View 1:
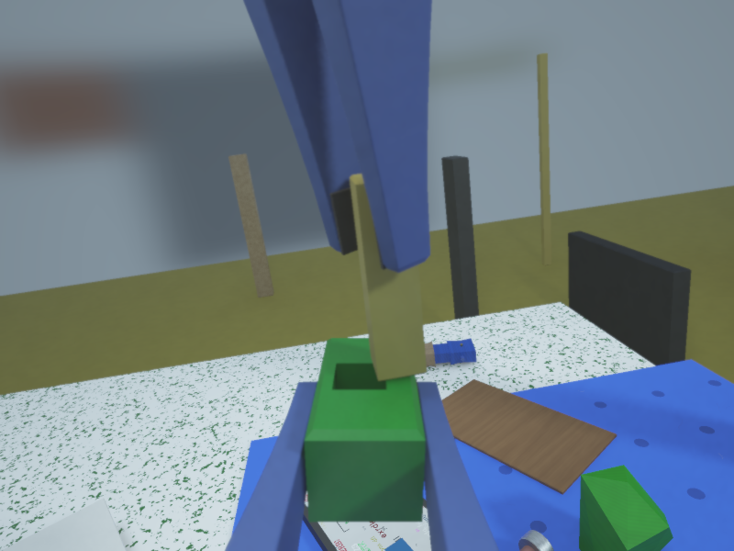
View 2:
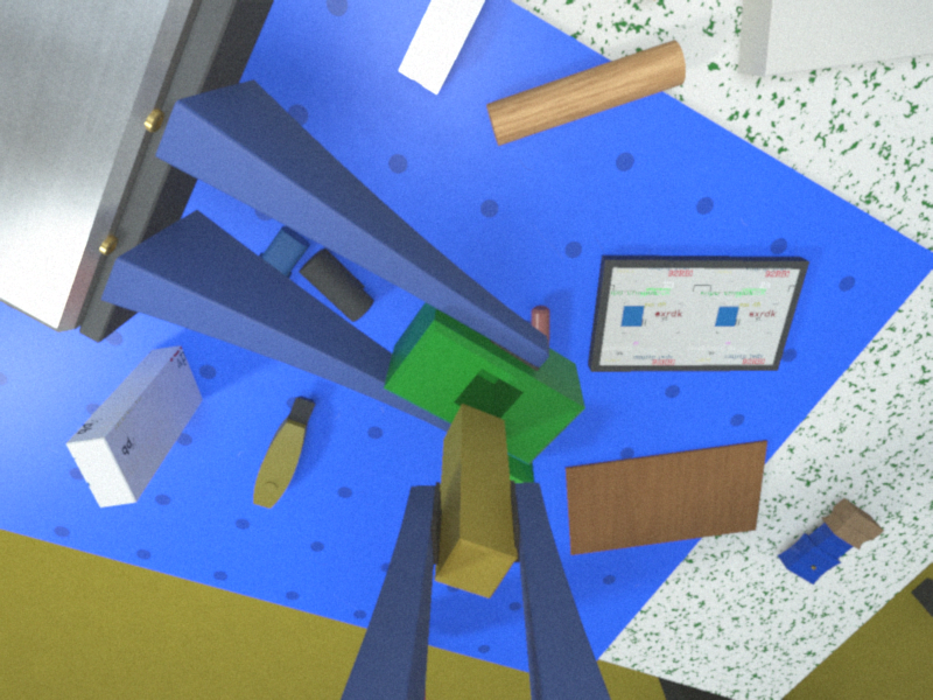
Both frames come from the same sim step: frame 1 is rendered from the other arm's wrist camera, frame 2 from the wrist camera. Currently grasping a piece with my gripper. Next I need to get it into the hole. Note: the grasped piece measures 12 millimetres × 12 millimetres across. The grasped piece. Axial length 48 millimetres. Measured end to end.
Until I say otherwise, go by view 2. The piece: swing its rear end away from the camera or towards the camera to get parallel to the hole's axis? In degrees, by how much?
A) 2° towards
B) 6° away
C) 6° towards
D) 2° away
B
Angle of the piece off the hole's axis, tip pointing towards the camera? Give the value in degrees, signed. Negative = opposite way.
-6
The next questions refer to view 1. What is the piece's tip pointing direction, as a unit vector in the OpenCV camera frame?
[0.10, 0.94, 0.33]
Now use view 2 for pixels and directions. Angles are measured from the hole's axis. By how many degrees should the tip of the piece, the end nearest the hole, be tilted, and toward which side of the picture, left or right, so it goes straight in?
2° to the right
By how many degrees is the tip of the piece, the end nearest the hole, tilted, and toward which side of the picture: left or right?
2° to the left
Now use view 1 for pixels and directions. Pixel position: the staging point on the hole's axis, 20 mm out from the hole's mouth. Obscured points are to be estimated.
(359, 301)
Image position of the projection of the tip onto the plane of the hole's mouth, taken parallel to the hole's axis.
(397, 372)
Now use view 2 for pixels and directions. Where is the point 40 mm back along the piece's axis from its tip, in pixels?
(475, 539)
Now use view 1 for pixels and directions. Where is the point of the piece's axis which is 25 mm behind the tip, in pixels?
(388, 274)
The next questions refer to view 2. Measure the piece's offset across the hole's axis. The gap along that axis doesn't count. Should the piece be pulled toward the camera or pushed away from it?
pulled
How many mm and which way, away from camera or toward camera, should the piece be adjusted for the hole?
9.0 mm toward the camera.
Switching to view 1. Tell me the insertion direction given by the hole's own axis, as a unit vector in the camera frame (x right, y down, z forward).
[0.00, 0.95, 0.30]
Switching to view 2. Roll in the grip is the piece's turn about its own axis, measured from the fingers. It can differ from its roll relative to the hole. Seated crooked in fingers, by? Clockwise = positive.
+27°
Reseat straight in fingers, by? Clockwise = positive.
-27°
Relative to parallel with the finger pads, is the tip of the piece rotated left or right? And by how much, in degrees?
0°
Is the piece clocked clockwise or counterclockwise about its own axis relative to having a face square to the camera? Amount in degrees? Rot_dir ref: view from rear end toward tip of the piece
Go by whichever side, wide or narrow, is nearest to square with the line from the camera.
clockwise, 26°
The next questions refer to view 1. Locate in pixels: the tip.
(397, 366)
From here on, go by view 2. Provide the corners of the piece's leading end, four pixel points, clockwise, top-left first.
(463, 405), (500, 419), (483, 450), (446, 436)
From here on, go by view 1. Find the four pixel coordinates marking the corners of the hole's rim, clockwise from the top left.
(336, 363), (385, 363), (386, 390), (331, 390)
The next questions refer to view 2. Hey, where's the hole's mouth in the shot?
(488, 397)
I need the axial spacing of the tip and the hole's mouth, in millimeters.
1.7 mm
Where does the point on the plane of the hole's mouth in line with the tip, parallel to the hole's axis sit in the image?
(473, 424)
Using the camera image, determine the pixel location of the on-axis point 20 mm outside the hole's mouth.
(488, 450)
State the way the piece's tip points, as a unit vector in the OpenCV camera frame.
[-0.01, -0.45, 0.89]
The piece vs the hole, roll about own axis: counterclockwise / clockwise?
counterclockwise
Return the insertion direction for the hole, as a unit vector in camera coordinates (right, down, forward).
[0.02, -0.54, 0.84]
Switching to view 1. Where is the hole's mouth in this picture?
(360, 376)
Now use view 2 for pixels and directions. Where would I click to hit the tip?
(473, 428)
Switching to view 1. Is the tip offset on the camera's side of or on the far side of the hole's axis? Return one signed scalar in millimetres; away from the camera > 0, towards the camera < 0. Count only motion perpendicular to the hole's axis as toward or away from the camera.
2.0
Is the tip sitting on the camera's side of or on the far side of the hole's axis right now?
far side
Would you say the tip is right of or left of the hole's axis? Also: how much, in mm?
right, 9.6 mm
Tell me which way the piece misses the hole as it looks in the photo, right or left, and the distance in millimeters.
Right, 9.6 millimeters
